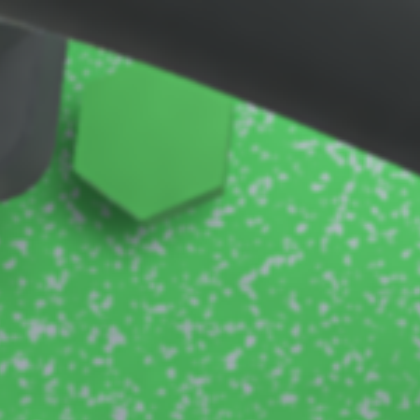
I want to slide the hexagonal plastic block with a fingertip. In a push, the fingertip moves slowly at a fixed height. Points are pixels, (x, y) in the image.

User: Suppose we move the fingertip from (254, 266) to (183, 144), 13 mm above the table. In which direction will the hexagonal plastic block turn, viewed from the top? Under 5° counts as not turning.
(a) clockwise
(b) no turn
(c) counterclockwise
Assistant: c
